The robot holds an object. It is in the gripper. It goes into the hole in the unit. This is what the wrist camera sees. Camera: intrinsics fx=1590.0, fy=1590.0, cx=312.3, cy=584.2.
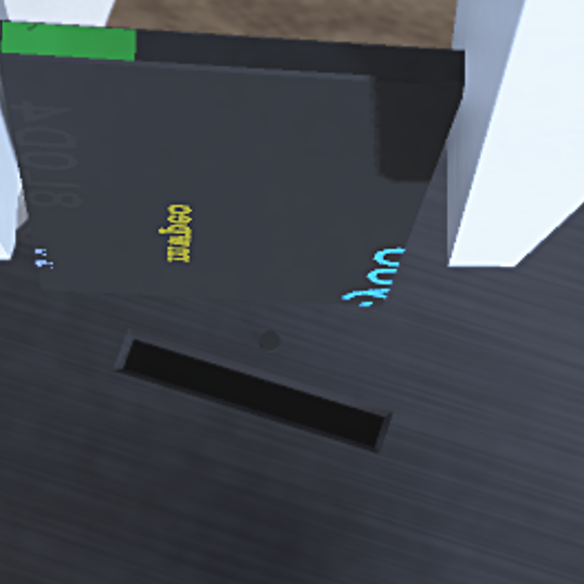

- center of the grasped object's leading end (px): (214, 285)
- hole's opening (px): (253, 390)
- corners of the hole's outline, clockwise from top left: (133, 336), (385, 414), (375, 445), (121, 366)
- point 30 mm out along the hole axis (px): (239, 259)
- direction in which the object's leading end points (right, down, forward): [-0.10, 0.19, 0.98]
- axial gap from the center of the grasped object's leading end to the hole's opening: 36.8 mm
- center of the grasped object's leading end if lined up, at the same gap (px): (235, 220)
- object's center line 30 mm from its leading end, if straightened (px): (180, 59)
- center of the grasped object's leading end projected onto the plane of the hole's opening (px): (237, 440)

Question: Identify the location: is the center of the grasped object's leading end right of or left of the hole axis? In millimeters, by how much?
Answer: left, 2.1 mm

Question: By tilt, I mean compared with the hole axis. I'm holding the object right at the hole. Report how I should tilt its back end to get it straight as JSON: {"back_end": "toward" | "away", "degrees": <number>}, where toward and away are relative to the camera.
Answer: {"back_end": "away", "degrees": 2}

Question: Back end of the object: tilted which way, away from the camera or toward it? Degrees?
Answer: Toward the camera, 2°

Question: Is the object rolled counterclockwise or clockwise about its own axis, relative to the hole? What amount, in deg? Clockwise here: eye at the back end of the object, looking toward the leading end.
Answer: counterclockwise, 17°

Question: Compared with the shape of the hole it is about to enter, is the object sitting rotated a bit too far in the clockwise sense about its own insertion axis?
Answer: No

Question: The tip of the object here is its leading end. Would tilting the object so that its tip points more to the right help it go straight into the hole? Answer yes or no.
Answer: yes

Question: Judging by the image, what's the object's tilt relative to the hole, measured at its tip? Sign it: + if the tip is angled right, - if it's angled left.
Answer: -5°

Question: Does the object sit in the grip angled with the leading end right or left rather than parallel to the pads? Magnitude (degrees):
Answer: left, 5°

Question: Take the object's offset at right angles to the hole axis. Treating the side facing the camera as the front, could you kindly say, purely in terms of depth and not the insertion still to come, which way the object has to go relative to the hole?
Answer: Toward the back

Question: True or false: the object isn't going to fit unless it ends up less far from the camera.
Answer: False
